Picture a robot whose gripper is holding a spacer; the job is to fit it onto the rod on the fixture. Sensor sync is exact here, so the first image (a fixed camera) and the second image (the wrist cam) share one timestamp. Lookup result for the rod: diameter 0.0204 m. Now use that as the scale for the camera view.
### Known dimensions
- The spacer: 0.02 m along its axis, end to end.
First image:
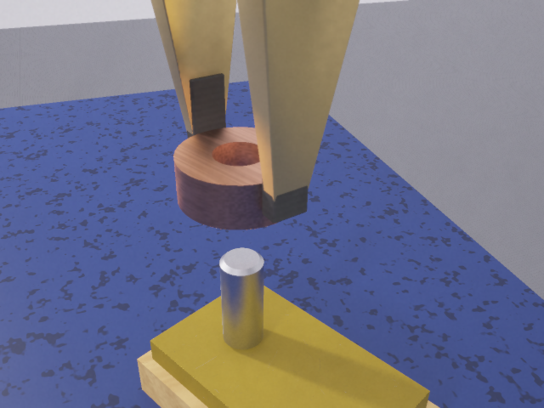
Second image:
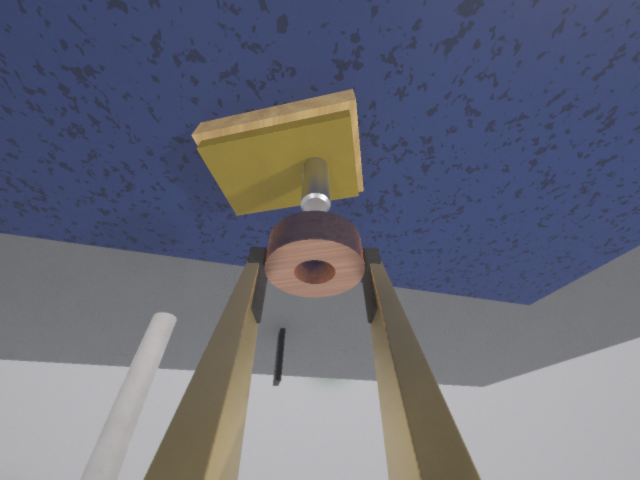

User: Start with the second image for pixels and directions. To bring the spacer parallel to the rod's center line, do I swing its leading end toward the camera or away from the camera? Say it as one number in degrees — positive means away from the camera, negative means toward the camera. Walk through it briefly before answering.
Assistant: If it were straight, the spacer would be seen about 49° from end-on
It's seen about 49° from end-on
Its tail end leans 49 - 49 = 0°
Answer: 0
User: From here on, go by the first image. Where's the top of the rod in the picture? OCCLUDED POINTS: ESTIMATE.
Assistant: [241, 258]
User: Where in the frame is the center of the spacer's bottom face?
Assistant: [240, 195]
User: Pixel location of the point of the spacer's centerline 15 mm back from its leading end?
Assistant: [239, 164]
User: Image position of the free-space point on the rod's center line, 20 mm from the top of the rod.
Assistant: [240, 222]
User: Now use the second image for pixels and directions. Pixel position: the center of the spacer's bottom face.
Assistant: [315, 244]
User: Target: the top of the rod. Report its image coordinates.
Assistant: [315, 207]
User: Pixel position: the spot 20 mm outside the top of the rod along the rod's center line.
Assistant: [315, 228]
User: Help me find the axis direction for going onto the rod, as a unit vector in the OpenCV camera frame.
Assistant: [-0.01, -0.74, 0.67]
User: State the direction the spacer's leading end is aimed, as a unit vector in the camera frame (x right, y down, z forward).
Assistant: [-0.01, -0.74, 0.67]
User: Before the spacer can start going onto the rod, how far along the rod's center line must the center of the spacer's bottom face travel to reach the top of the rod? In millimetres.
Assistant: 33.8 mm
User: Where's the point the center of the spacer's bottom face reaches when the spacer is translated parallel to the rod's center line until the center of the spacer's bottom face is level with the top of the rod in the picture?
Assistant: [315, 206]
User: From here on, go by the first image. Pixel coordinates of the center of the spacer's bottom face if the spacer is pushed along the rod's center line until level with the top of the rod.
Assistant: [241, 258]
